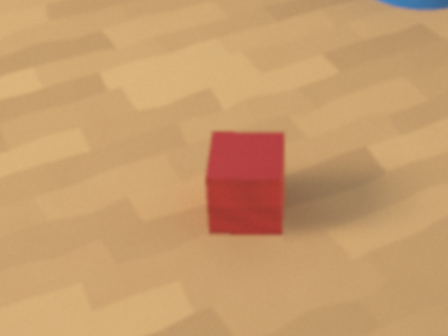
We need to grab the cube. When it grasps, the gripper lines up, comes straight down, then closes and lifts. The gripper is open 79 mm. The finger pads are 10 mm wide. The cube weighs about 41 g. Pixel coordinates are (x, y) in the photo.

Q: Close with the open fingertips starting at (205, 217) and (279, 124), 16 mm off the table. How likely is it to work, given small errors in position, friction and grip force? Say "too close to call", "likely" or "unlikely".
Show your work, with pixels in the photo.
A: Way in: clear.
The fingers overlap it by 20 mm from their tips.
Width at the pads: 38 mm
Once gripped, the pads press on it about 5° from head-on.
Weight: about 41 g
Center of mass: (246, 183), 9 mm horizontally from the middle of where it's gripped
The pads can hold that.
Answer: likely
